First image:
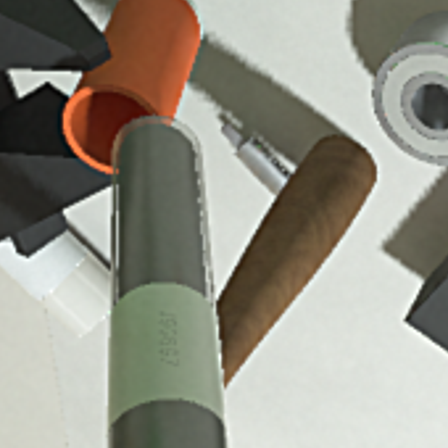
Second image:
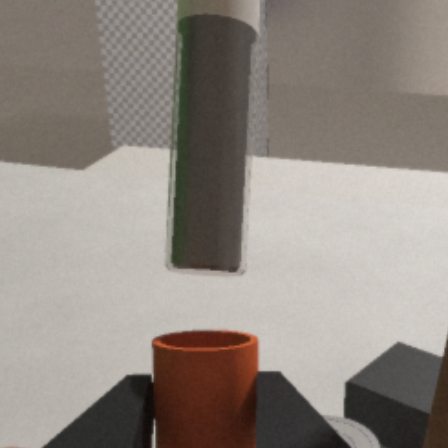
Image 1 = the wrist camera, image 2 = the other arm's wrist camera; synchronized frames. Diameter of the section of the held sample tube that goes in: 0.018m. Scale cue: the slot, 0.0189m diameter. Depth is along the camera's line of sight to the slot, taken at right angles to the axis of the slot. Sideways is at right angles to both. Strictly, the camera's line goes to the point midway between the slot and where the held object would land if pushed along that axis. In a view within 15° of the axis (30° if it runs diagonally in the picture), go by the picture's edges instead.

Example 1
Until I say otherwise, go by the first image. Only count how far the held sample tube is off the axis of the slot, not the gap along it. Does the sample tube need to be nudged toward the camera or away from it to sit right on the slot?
Away from it
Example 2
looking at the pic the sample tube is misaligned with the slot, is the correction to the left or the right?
to the left
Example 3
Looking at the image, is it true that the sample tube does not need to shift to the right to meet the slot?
Yes
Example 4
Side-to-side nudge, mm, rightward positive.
-9.7 mm
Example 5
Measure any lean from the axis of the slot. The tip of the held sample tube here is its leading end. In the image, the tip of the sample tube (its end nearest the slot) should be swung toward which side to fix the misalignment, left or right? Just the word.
right
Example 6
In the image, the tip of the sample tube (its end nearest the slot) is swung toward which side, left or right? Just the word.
left
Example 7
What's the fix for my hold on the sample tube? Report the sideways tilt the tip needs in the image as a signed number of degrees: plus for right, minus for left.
11°
